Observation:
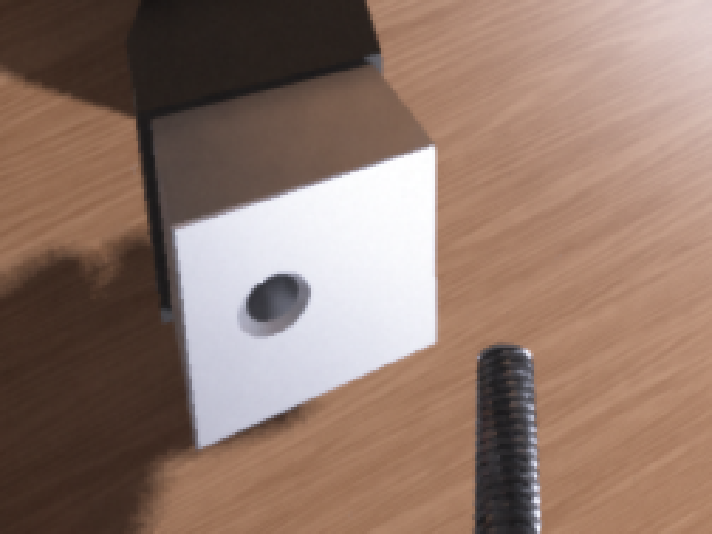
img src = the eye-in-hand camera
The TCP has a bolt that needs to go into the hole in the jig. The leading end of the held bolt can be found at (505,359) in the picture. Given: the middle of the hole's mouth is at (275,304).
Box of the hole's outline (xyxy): [247, 280, 301, 329]
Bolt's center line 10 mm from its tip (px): (506,439)
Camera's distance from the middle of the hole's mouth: 16.1 cm
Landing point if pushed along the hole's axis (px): (390,178)
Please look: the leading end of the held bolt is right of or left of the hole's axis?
Right
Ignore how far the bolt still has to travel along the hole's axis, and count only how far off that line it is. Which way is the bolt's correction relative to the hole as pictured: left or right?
Left
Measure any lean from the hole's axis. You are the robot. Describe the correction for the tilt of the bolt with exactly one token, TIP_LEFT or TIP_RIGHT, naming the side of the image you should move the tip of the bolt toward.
TIP_LEFT
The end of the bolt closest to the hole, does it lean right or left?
It leans right.
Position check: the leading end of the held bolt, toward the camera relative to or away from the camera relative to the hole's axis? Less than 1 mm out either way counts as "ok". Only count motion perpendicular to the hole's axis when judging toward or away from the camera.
Toward
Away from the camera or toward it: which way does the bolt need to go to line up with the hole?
away
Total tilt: 30°
